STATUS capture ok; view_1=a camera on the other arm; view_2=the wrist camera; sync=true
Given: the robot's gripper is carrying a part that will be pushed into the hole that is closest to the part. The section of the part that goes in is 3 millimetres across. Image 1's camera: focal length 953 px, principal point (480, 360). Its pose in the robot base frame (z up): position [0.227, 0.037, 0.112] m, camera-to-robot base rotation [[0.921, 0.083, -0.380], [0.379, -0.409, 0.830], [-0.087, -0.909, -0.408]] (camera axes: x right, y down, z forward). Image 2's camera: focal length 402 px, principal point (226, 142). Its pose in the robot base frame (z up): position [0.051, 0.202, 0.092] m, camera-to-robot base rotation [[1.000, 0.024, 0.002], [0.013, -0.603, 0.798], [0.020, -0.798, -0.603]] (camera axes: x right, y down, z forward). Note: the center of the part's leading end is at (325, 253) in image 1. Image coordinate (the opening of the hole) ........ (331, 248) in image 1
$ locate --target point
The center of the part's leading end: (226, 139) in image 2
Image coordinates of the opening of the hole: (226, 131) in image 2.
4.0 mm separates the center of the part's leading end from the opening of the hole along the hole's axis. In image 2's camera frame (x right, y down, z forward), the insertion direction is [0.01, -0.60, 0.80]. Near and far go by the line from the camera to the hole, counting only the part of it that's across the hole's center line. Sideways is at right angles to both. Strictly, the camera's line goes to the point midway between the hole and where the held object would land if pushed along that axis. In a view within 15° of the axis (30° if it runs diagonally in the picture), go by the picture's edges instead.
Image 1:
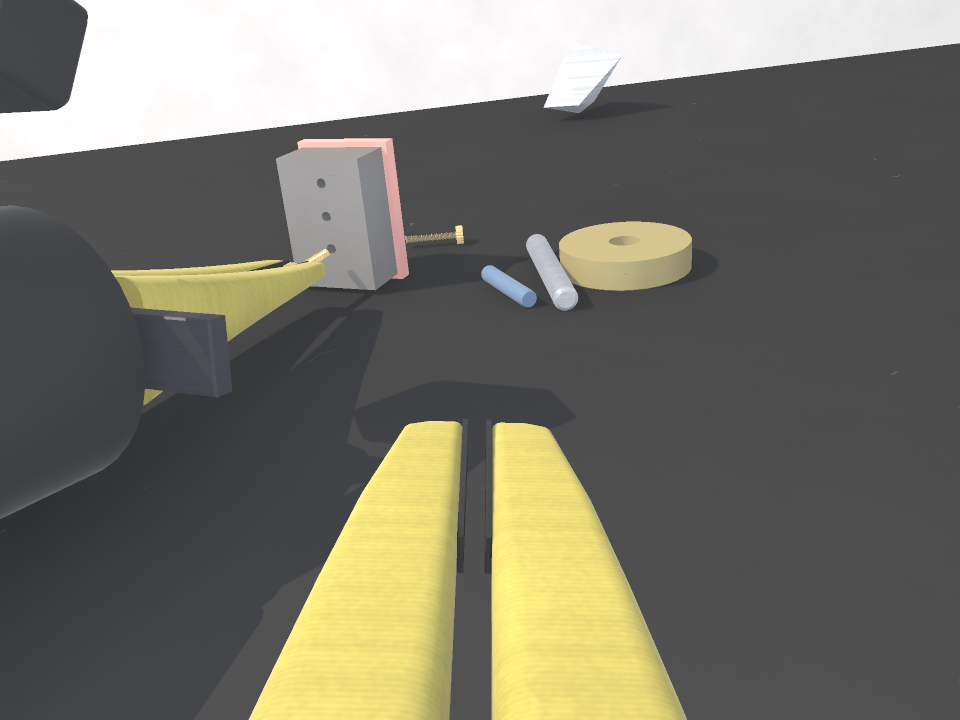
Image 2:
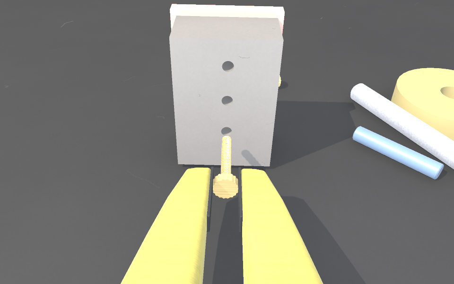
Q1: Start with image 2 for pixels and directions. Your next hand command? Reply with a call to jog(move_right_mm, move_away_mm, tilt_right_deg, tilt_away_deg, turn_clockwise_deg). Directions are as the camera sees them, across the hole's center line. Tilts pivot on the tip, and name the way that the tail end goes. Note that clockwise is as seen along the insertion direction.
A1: jog(-0.1, -0.1, 0, 0, 0)
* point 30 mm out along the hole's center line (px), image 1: (283, 278)
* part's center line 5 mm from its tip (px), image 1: (318, 257)
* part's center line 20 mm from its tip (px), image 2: (225, 182)
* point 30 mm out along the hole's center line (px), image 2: (224, 197)
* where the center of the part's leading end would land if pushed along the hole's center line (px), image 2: (226, 131)
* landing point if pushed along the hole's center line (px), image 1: (331, 249)
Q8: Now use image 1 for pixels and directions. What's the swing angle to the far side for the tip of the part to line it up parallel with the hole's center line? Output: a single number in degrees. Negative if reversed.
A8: 0
